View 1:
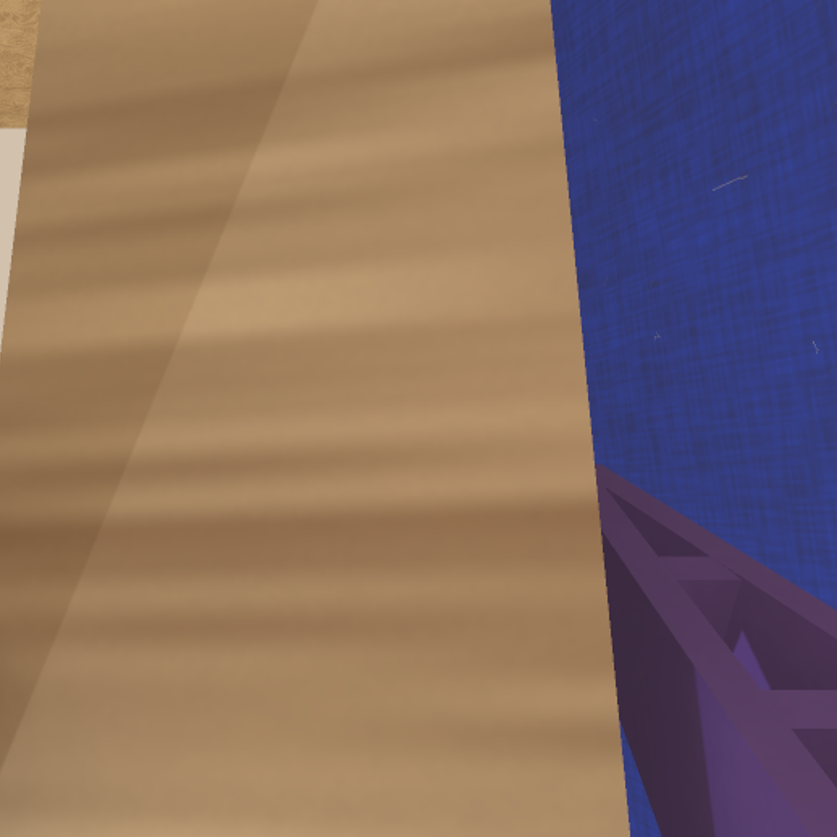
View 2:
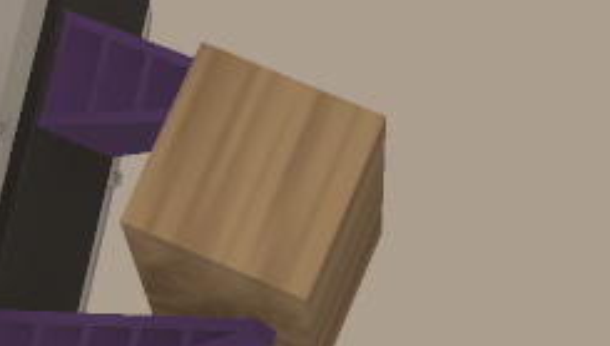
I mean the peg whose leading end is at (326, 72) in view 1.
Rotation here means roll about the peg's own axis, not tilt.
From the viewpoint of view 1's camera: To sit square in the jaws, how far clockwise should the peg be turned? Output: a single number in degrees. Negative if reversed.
+11.8
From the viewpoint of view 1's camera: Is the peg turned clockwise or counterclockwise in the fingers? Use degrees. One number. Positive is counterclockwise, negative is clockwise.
+11.8
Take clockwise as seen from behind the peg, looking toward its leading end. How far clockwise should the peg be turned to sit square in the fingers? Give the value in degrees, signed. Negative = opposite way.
+11.8
